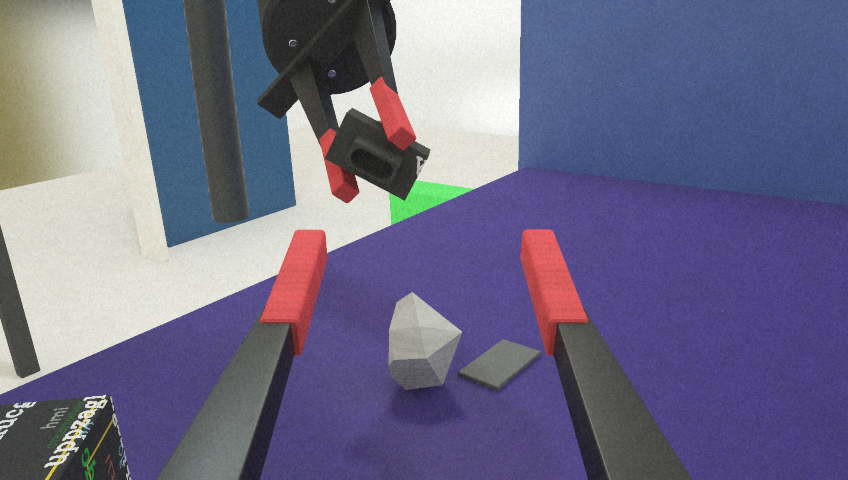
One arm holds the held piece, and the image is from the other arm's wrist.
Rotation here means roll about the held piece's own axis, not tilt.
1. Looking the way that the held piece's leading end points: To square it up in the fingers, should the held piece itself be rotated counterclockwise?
yes

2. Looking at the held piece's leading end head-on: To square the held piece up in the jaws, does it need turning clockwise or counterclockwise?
clockwise

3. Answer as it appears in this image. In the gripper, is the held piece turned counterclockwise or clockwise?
counterclockwise

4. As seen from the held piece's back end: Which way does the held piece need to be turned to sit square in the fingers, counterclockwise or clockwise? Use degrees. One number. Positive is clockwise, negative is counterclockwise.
-18.4
